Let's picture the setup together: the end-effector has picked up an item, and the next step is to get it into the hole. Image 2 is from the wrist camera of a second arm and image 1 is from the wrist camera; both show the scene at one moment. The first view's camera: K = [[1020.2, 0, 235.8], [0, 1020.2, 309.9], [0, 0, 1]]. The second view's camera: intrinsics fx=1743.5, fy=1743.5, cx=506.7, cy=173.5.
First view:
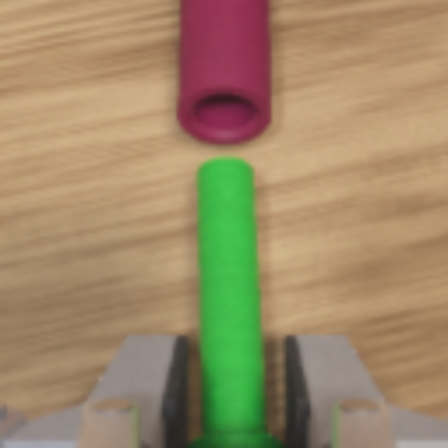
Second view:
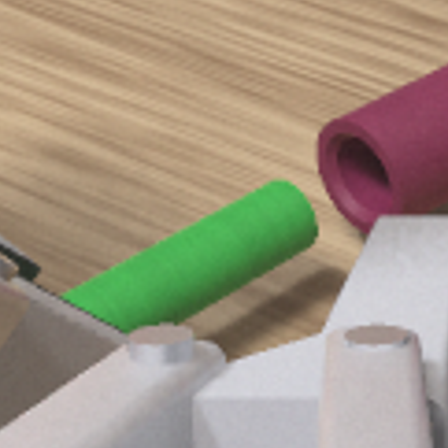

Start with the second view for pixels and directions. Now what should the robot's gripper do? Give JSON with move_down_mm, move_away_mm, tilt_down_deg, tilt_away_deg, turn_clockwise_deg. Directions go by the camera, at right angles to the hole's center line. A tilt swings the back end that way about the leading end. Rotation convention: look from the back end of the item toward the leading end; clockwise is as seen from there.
{"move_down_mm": -0.1, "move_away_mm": 0.2, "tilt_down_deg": -2, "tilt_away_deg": 1, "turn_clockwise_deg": 0}
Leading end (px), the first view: (225, 173)
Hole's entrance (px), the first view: (224, 117)
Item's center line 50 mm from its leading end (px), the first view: (234, 431)
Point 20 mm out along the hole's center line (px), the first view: (223, 207)
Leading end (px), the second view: (291, 214)
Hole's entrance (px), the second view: (358, 178)
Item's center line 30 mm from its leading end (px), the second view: (116, 312)
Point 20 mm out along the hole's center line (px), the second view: (249, 235)
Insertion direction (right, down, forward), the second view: [0.69, -0.38, 0.62]
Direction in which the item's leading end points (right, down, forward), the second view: [0.66, -0.40, 0.64]
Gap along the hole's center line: 12.7 mm
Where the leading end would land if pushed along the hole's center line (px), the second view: (359, 178)
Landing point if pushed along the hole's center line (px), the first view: (225, 116)
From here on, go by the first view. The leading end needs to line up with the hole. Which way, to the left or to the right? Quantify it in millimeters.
Left, 0.2 mm
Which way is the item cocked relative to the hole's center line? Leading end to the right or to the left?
Left
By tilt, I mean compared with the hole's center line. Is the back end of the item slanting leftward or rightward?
It slants rightward.
